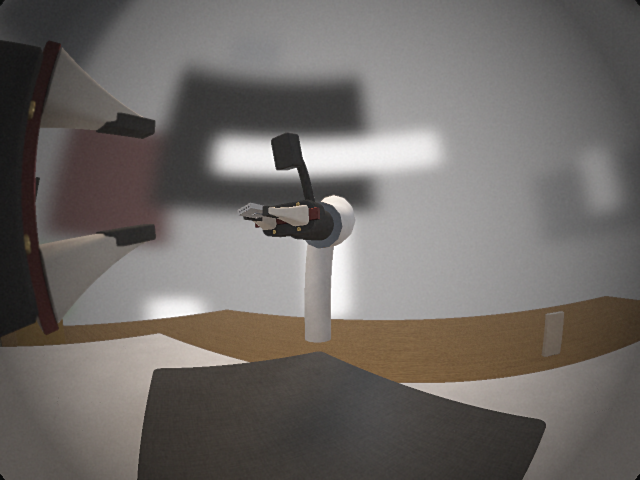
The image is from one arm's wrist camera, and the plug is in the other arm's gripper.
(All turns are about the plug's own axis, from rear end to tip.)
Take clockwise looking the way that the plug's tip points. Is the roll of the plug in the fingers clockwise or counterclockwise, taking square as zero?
clockwise
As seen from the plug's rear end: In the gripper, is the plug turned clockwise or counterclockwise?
clockwise
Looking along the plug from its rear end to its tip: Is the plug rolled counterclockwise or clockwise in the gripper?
clockwise
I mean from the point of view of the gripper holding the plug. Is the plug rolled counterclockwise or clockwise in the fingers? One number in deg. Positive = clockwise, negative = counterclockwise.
14
